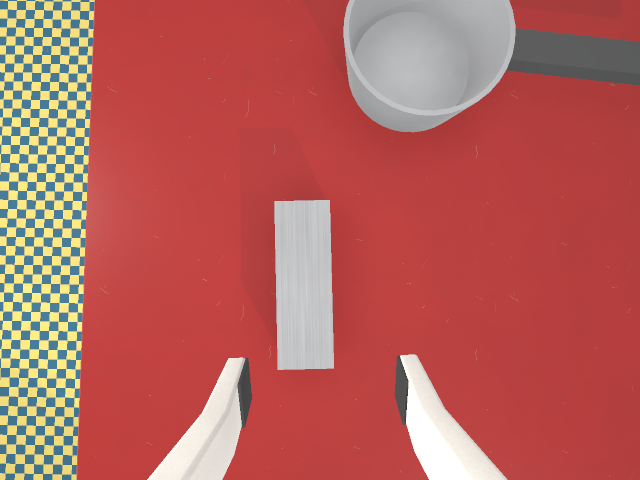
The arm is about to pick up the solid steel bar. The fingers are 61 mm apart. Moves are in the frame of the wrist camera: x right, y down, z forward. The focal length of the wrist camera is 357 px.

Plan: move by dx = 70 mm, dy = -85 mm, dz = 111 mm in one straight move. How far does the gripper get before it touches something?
All the way

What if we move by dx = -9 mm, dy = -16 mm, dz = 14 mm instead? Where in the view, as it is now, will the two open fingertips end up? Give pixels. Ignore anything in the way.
(235, 332) and (368, 329)

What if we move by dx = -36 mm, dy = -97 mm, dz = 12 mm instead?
(176, 154) and (311, 151)

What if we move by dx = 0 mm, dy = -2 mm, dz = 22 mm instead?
(259, 355) and (385, 353)

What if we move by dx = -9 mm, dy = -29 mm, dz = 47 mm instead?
(251, 292) and (361, 290)

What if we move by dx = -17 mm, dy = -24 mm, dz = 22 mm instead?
(223, 310) and (349, 308)

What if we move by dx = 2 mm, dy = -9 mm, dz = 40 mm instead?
(267, 332) and (382, 330)

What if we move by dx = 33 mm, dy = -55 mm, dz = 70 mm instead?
(325, 244) and (425, 243)

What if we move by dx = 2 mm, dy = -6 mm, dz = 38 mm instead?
(268, 339) and (384, 337)
